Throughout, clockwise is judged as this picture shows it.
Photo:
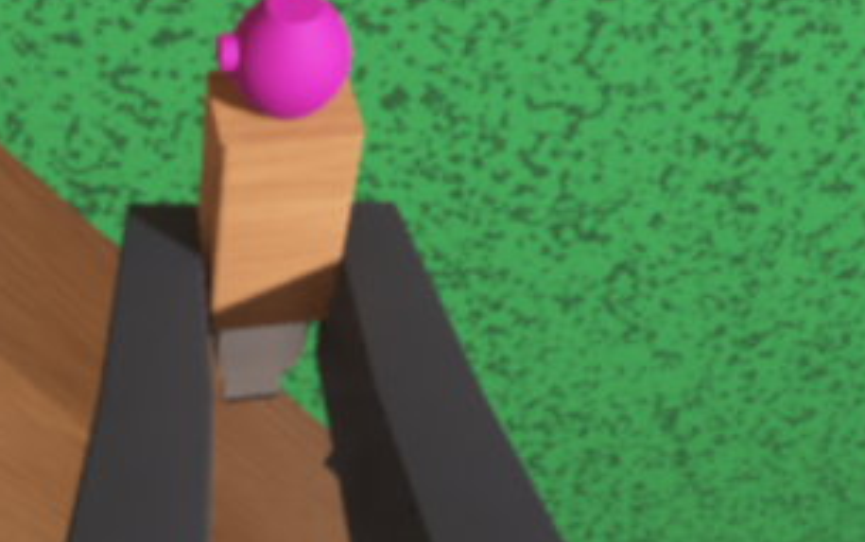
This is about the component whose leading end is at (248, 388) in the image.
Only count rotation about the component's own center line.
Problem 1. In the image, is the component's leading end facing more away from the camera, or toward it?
away
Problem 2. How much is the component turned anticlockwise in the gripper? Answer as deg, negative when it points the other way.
7
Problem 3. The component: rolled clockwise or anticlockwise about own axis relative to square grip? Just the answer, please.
anticlockwise
